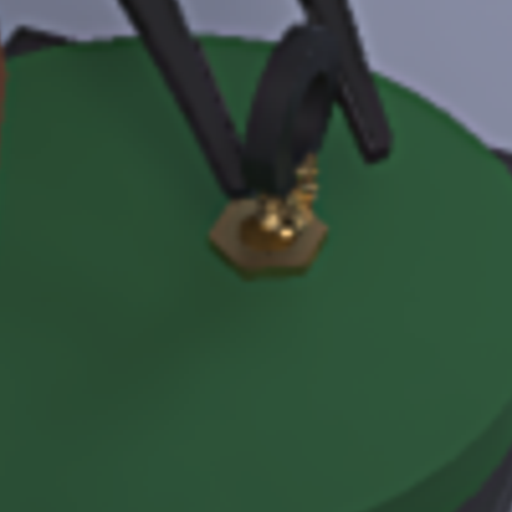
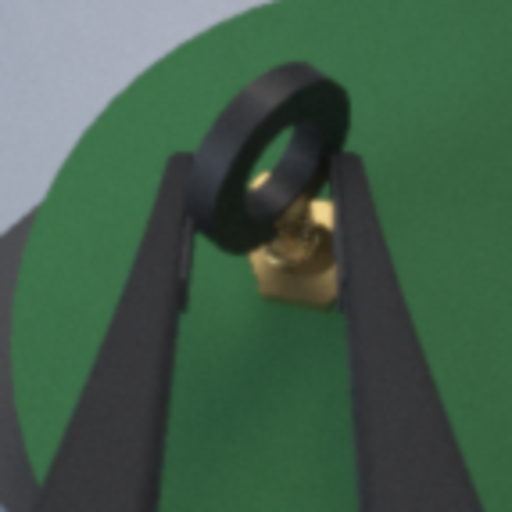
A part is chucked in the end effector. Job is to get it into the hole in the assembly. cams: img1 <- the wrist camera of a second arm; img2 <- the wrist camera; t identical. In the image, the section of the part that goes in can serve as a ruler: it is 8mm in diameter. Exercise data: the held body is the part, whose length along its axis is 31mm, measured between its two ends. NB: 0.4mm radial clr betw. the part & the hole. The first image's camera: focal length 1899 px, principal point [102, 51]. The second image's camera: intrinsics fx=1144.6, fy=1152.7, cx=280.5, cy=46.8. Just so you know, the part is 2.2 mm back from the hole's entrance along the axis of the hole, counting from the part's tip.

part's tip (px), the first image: [284, 216]
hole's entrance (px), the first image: [267, 231]
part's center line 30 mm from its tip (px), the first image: [298, 44]
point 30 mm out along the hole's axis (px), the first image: [268, 63]
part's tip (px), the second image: [288, 240]
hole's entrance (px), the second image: [307, 248]
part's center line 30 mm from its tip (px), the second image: [258, 101]
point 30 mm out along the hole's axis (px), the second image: [296, 112]
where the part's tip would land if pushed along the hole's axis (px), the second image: [288, 248]
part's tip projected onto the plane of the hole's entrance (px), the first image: [284, 228]

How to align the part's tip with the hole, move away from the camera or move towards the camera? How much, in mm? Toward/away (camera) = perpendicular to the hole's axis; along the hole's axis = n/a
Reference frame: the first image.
towards, 0.8 mm

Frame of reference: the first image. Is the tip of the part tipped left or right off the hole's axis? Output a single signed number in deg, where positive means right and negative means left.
-3.2

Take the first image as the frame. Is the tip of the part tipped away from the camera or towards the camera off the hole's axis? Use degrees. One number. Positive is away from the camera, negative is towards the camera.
-1.1

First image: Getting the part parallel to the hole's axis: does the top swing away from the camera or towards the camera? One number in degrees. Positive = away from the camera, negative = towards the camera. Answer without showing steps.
-1.1
